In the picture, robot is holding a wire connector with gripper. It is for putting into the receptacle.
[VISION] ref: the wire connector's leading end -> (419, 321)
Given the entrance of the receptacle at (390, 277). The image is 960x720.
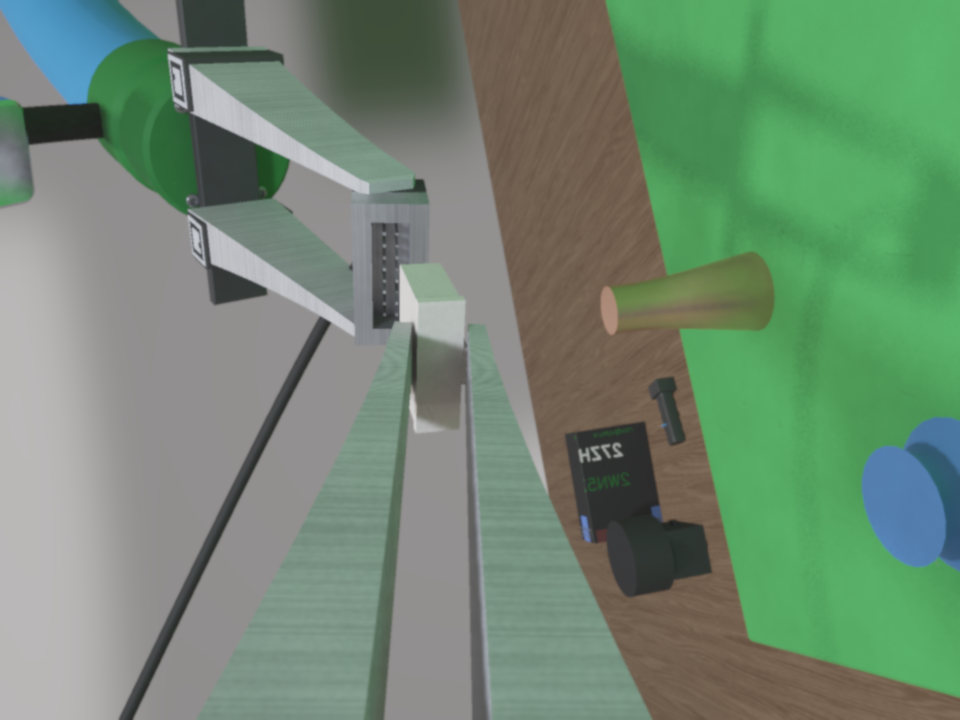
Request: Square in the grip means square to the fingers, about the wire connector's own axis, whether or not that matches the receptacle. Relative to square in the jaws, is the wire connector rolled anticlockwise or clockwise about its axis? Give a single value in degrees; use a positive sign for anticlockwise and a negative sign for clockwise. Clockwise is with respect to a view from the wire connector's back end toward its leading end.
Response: 0
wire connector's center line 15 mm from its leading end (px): (432, 353)

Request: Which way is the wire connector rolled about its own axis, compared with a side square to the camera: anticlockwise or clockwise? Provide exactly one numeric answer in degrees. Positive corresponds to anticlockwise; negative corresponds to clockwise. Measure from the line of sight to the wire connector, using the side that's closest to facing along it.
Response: -22
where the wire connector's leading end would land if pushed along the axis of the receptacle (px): (413, 279)

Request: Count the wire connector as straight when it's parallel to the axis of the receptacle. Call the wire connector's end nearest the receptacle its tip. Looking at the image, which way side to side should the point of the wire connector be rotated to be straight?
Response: Right

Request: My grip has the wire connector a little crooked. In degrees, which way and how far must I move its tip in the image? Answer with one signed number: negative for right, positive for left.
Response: -7°

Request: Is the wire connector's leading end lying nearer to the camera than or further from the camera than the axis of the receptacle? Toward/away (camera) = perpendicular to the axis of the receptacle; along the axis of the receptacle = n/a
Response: further

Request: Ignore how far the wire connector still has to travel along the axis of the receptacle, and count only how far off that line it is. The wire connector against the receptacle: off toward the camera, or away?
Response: away

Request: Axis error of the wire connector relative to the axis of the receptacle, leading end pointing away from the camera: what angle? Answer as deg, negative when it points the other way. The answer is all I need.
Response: -1

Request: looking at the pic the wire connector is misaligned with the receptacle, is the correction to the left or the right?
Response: to the left

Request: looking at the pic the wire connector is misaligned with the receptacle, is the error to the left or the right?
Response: to the right
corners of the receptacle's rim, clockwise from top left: (371, 222), (410, 223), (409, 328), (372, 329)
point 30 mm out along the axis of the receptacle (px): (394, 331)
